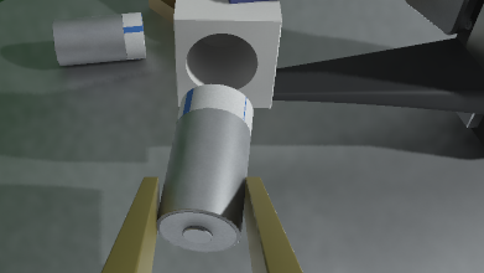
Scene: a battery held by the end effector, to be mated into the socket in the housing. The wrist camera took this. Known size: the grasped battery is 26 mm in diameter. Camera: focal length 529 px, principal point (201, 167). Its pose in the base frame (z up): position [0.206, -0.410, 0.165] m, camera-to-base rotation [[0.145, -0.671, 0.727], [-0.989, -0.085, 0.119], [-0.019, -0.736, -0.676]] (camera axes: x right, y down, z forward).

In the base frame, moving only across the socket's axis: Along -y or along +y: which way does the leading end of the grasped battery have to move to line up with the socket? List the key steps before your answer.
Move right ≈ 1.6 mm, along [0.11, -0.99, -0.01]
Move to the far side ≈ -7.2 mm, along [0.08, 0.02, -1.00]
y: 1.6 × -0.99 + -7.2 × 0.02 = -1.7 mm
=> -y

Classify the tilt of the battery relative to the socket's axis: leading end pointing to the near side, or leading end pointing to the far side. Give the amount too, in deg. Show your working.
Leading end at (216, 109)
50 mm back along its center line: (197, 232)
If it were straight, that would be at (214, 223)
The difference has a component of 11.8 px to the far side
At about 2.01 px/mm, that's 11.8 / 2.01 = 5.9 mm
Its rear end leans asin(5.9 / 50) = 7° that way, so its leading end points to the near side
=> 7° to the near side

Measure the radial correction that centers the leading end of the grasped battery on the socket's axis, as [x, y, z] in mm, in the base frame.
[-0.4, -1.7, 7.1]

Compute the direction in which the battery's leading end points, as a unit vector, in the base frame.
[0.98, 0.01, 0.20]

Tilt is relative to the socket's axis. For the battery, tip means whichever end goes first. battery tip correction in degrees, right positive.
-6

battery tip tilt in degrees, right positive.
6

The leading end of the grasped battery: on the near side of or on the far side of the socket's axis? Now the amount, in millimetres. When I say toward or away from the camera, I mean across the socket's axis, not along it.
7.2 mm to the far side

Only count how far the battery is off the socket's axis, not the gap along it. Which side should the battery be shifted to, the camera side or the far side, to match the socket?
The camera side, 7.2 mm.

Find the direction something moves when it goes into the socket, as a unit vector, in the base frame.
[0.99, 0.11, 0.08]
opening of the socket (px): (221, 64)
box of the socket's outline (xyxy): [185, 33, 257, 92]
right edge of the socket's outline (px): (257, 64)
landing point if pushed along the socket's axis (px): (217, 80)
